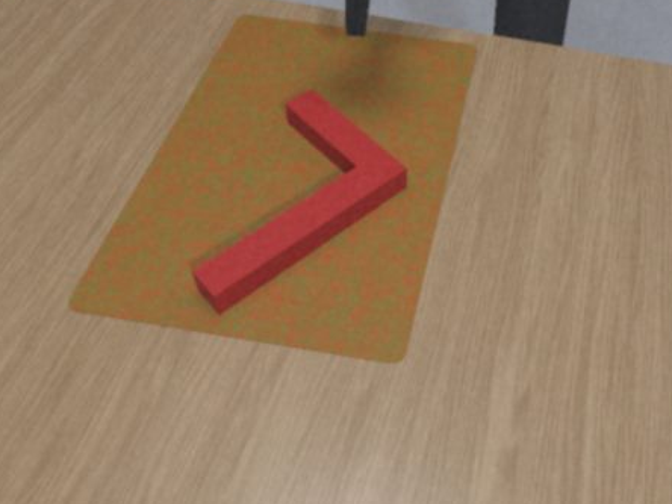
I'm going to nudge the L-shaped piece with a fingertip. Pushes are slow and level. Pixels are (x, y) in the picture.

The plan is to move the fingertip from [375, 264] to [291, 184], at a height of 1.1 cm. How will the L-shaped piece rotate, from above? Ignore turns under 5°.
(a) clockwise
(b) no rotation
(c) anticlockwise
a
